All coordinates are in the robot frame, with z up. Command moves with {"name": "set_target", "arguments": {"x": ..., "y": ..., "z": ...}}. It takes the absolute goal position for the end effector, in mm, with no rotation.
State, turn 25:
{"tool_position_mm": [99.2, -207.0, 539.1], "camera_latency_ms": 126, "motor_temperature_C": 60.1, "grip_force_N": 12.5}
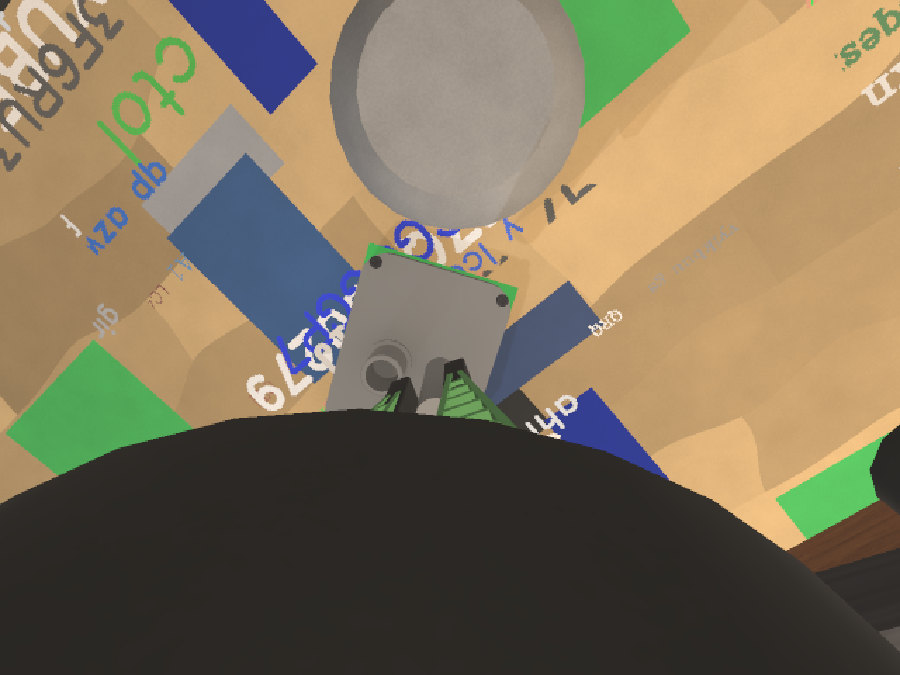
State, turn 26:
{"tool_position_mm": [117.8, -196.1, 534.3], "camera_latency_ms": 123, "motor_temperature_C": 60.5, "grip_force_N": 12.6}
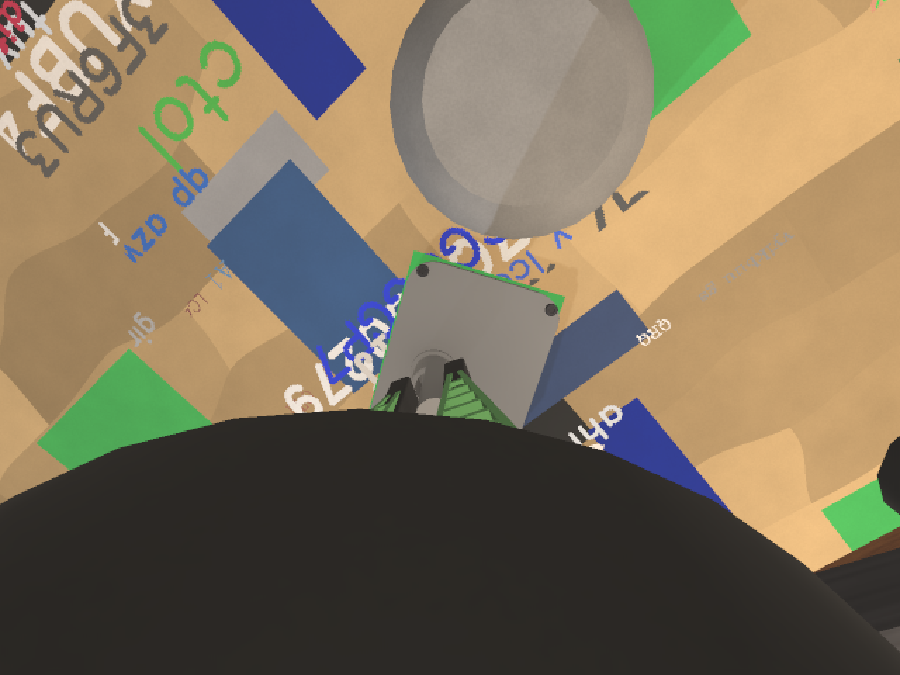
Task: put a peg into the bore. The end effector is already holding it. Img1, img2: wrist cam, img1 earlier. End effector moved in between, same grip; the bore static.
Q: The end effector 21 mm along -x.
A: {"name": "set_target", "arguments": {"x": 96.8, "y": -196.1, "z": 534.3}}
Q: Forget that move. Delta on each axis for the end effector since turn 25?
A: [18.6, 10.9, -4.8]
